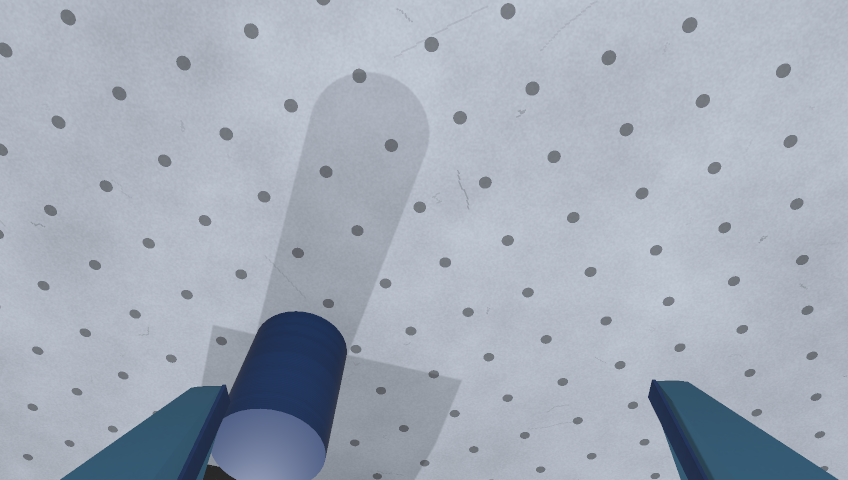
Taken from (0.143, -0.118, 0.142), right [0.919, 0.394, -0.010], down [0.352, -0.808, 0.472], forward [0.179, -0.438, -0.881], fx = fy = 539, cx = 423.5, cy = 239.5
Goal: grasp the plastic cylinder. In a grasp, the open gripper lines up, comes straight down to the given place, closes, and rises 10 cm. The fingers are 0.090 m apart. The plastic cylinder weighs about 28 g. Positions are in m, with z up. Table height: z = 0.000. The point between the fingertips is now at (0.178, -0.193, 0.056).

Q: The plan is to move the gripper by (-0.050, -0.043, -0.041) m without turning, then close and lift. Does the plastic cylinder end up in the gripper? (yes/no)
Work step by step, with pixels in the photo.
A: Open fingertips: (76, 343) and (375, 339)
Their height above the table: 0.015 m
Way in: clear.
The fingers overlap it by 0.027 m from their tips.
They meet a corner or a slope.
That's too steep for friction to hold.
Answer: no
